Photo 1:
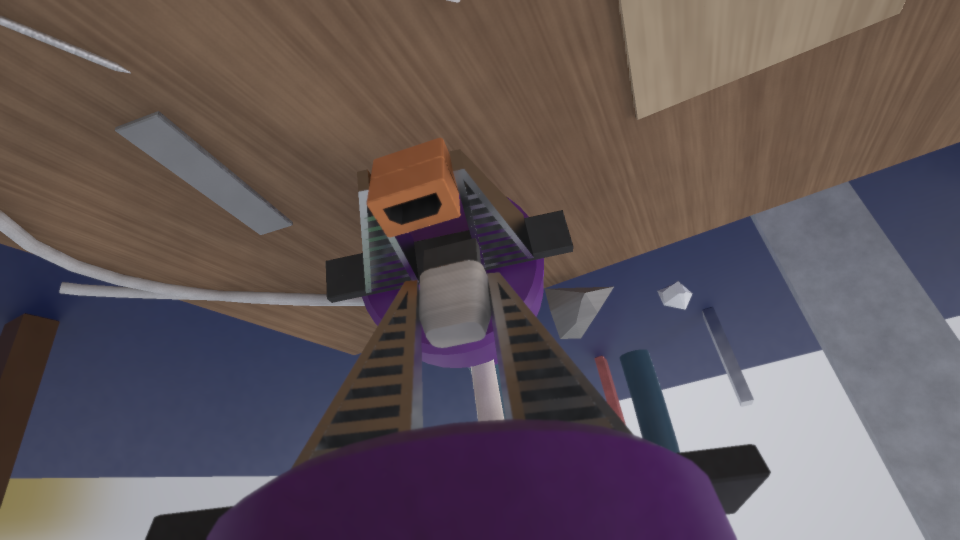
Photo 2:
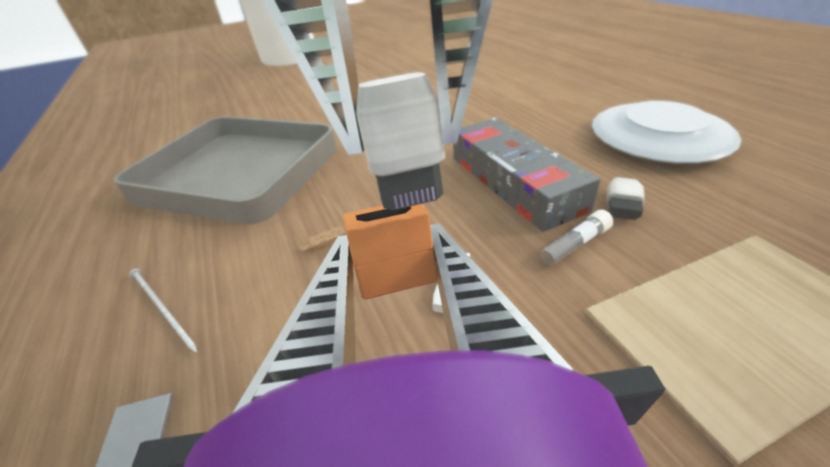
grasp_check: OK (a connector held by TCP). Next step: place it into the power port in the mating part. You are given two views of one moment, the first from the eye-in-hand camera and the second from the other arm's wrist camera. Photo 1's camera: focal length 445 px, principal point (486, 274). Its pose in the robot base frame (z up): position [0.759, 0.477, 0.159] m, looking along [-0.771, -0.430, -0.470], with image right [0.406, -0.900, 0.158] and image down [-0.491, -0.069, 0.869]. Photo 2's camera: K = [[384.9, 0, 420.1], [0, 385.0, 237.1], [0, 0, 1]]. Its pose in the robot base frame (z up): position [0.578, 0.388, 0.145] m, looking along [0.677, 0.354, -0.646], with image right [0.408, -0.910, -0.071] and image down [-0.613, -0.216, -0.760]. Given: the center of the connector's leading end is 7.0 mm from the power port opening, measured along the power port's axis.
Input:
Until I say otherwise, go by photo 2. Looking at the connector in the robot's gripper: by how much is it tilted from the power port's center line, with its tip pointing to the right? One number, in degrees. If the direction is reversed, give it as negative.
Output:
1

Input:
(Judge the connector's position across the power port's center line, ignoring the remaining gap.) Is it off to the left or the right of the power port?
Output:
right

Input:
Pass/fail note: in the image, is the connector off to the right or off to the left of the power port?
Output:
Off to the right

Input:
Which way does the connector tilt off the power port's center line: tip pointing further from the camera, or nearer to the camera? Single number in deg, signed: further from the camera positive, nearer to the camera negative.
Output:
4

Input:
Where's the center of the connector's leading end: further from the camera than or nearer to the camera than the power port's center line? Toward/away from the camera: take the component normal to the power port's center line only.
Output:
nearer

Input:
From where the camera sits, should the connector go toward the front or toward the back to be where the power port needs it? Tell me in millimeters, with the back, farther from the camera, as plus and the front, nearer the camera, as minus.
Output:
+12.7 mm
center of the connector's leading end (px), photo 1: (453, 251)
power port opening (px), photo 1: (414, 210)
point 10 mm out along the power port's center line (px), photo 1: (413, 232)
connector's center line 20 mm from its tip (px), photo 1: (454, 303)
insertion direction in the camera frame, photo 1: [-0.09, -0.72, 0.69]
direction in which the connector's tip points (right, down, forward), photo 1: [-0.07, -0.77, 0.64]
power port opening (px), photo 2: (384, 213)
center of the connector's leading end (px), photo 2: (413, 200)
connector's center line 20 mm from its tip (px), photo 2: (399, 125)
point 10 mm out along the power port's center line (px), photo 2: (378, 181)
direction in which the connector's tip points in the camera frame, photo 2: [0.15, 0.86, 0.48]
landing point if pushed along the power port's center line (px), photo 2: (417, 224)
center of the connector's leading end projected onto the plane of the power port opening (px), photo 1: (452, 236)

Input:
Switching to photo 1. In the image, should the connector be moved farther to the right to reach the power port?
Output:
No
